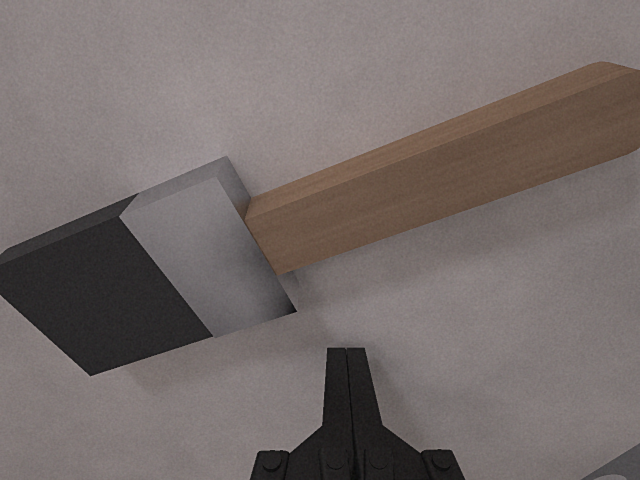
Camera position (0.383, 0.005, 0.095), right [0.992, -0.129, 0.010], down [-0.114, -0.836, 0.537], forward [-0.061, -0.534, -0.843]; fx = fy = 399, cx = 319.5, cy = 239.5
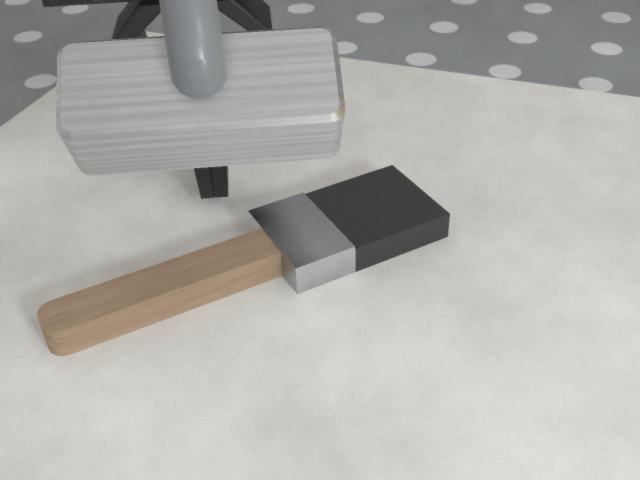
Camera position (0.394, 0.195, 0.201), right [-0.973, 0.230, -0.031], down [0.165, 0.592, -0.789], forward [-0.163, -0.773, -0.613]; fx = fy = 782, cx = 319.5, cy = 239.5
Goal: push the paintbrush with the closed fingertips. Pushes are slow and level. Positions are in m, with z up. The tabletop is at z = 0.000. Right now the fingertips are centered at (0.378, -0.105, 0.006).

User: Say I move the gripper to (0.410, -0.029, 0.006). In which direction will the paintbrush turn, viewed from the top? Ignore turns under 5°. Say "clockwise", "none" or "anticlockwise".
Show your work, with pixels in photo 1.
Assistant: The push goes from (344, 371) to (451, 141).
In photo 1, it goes mostly up.
The center of mass is at (250, 242).
The push's line passes right of the center of mass.
Pushing up, right of the center of mass, turns it counterclockwise.
Answer: anticlockwise
